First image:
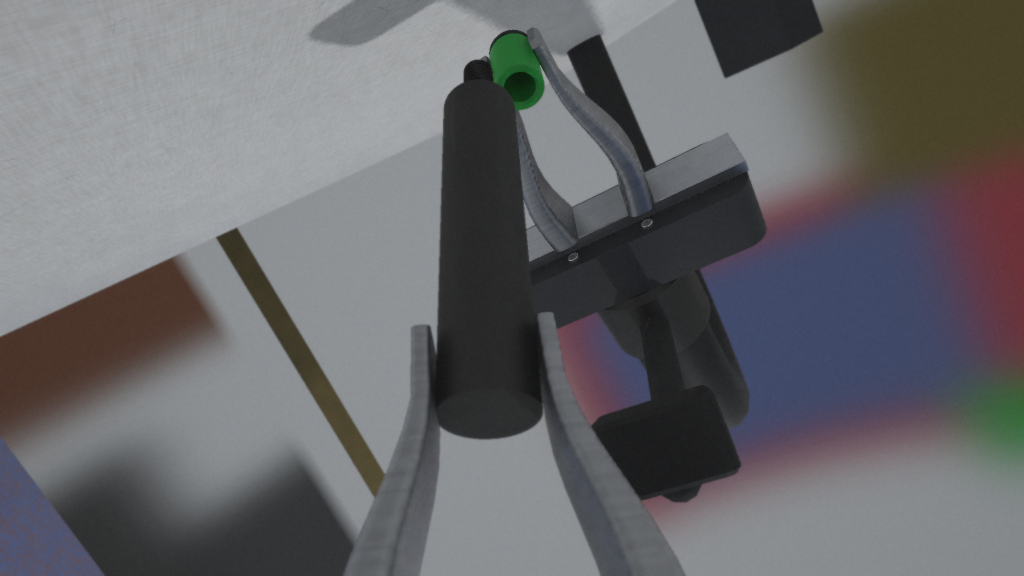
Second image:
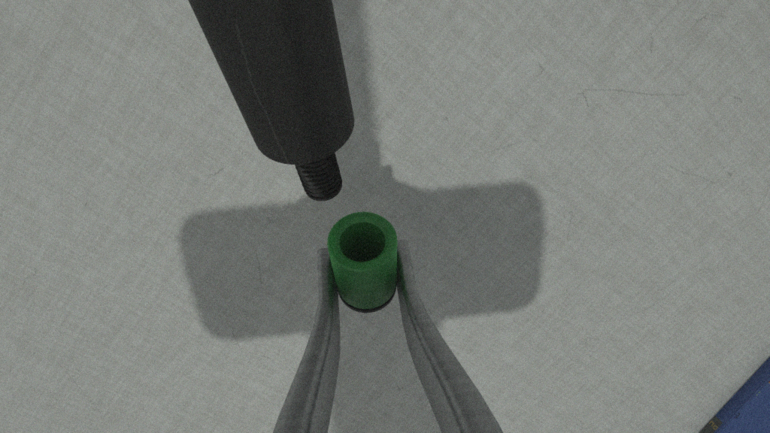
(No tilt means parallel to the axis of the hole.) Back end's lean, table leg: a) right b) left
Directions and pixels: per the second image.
b
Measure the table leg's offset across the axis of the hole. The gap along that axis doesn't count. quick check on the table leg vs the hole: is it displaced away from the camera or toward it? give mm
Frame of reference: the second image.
away from the camera, 15 mm
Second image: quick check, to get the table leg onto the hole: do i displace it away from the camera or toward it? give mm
toward the camera, 15 mm
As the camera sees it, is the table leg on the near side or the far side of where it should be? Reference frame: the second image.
the far side
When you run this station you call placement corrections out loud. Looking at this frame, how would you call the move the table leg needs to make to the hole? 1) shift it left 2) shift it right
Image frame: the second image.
2
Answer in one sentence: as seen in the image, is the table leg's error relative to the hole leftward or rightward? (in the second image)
Its error is leftward.
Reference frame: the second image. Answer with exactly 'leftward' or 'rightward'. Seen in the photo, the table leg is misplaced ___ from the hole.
leftward
